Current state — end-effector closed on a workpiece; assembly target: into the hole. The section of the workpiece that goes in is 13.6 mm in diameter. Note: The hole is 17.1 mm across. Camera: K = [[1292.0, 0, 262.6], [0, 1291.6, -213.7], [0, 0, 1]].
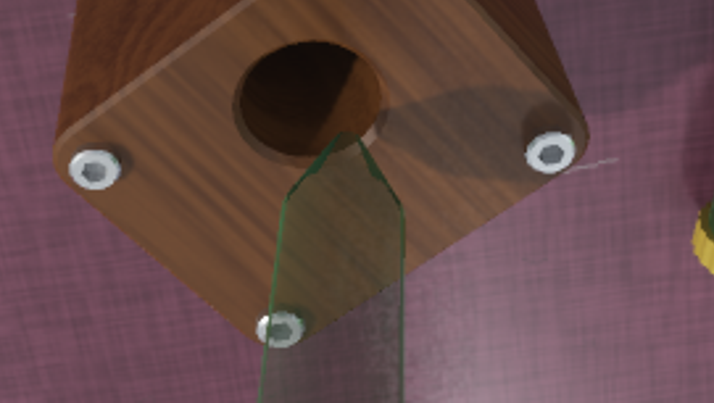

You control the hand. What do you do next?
Swing the workpiece's back end 8.4° right, pivoting on its tip. Shift the workpiece 3.7 mm left and 2.9 mm toward the camera. Then slide it straight in.
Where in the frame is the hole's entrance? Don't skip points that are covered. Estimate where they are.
[311, 105]
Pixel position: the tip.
[347, 142]
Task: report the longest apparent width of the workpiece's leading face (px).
29 px
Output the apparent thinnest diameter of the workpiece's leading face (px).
22 px
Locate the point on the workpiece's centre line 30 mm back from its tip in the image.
[334, 350]
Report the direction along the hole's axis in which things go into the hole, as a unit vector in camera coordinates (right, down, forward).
[-0.04, -0.40, 0.91]
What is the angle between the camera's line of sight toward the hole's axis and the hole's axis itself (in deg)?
37.9°
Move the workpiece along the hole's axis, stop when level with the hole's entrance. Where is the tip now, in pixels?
[344, 121]
